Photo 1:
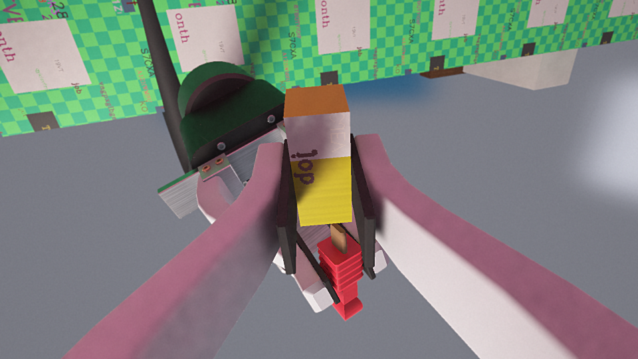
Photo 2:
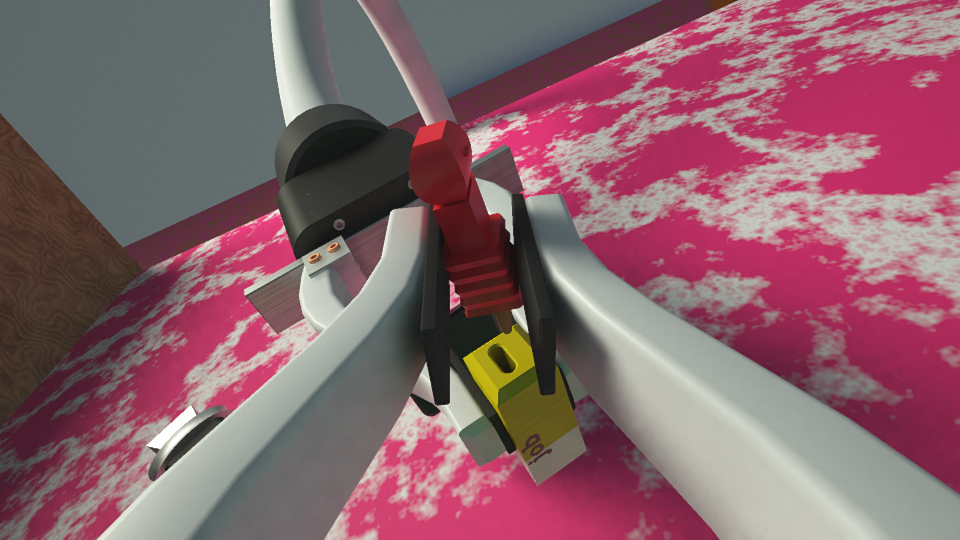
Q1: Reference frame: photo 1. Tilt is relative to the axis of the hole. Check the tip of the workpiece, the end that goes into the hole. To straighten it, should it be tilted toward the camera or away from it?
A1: Toward the camera

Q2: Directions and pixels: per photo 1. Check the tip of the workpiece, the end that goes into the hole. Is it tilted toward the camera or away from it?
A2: Away from it

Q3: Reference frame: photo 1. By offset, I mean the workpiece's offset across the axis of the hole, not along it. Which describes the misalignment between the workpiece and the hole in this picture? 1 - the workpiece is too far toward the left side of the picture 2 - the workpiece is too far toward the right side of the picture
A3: 2

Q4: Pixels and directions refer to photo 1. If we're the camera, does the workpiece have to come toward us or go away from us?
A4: away from us

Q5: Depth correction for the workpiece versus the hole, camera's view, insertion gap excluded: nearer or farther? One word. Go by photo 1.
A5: farther
